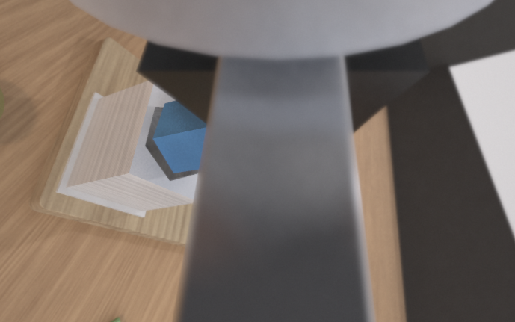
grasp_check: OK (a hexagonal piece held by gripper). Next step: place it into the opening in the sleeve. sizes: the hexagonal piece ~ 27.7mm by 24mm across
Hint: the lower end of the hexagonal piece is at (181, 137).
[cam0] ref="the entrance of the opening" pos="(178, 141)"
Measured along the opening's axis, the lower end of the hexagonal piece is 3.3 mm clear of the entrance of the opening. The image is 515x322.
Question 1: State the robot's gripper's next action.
Tilt the hexagonal piece's tail end 2° toward the top of the picture, pivoting on its tip. Turn it 3° counterclockwise, as seen from its tail end. Move the hexagonal piece 1.1 mm toward the bottom of the picture and 1.5 mm to the far side. Then guide it straight in.
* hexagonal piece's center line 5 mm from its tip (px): (191, 135)
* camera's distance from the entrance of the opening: 12.7 cm
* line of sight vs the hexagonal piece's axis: 47°
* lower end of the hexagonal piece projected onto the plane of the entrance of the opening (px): (174, 139)
